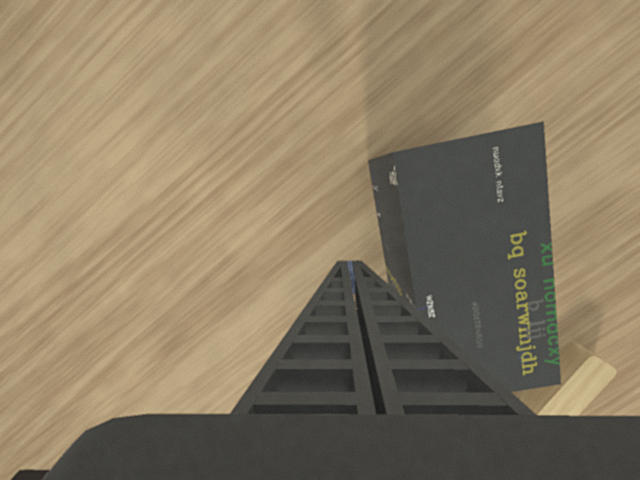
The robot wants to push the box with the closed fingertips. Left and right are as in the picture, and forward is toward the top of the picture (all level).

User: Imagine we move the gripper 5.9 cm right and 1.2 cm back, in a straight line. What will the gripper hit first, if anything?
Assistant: The box
